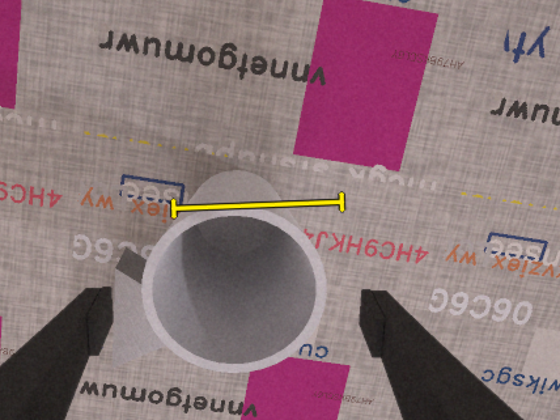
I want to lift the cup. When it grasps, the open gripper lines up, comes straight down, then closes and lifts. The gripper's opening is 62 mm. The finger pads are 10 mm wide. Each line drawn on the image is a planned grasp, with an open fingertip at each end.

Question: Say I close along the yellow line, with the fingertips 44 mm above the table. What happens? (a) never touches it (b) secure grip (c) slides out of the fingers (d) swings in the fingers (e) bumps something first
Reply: e
